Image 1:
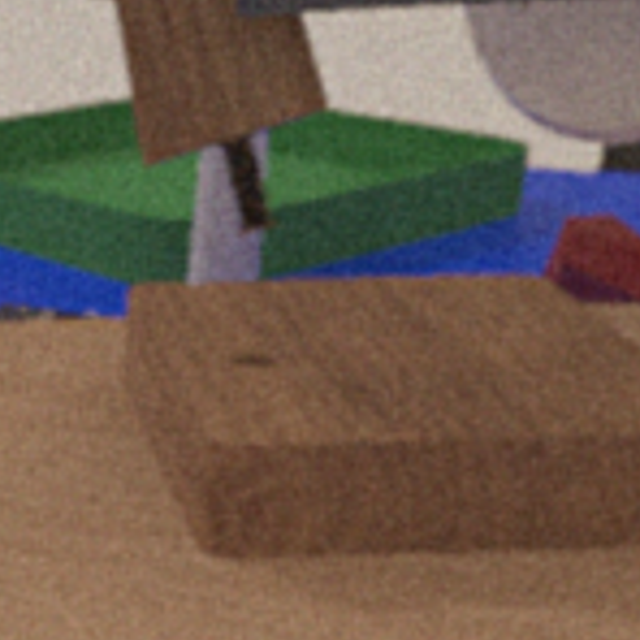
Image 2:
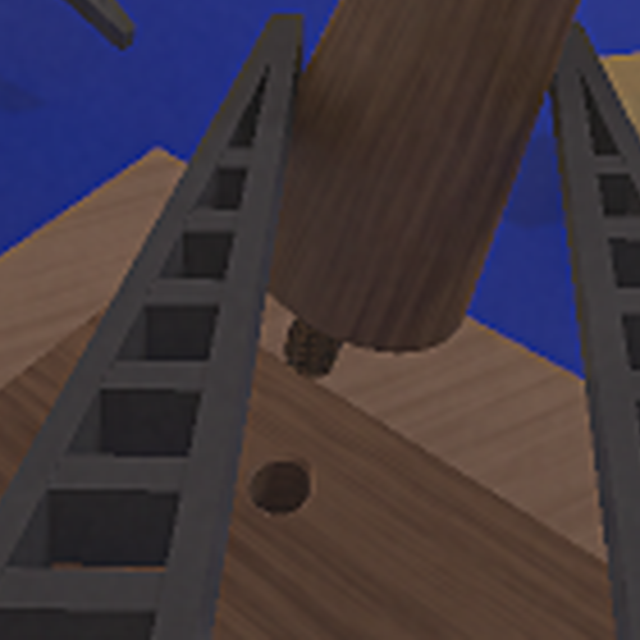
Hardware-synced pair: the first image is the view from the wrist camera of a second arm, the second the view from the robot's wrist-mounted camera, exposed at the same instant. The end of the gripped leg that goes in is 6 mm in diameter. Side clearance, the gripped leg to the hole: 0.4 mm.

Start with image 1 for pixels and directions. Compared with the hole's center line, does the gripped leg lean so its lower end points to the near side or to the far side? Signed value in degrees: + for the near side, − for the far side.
+11

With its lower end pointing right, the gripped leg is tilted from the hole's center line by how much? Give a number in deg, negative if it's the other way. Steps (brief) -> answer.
Lower end at (257, 229)
20 mm back along its center line: (224, 90)
If it were straight, that would be at (270, 84)
The difference has a component of 46.2 px left
At about 7.24 px/mm, that's 46.2 / 7.24 = 6.4 mm
Its back end leans asin(6.4 / 20) = 19° that way, so its lower end points right
Final answer: +19

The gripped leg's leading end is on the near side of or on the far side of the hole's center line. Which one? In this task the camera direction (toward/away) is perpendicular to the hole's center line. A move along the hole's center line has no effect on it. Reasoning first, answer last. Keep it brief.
Image 1: lower end at (257, 229), hole at (254, 358)
Image 2: lower end at (306, 358), hole at (280, 482)
Let g be the gap along the axis, d the offset away from image 1's camera, and s the offset to the right in image 1
s ≈ -1.3 mm
In image 1 it looks 18.2 mm out along the axis: 0.95 g + 0.3 d = 18.2
In image 2 it looks 11.0 mm out along the axis: 0.69 g - 0.59 d - 0.41 s = 11.0
Solving: g = 18.1 mm, d = 3.4 mm
Final answer: far side
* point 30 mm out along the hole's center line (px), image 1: (274, 149)
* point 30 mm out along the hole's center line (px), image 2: (278, 249)
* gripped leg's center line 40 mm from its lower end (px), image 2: (446, 35)
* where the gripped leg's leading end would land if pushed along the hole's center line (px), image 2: (307, 497)
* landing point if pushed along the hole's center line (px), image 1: (246, 351)

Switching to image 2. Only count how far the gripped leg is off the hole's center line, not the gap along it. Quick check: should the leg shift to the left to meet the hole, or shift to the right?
It should shift to the left.

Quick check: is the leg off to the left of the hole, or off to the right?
It's off to the right.
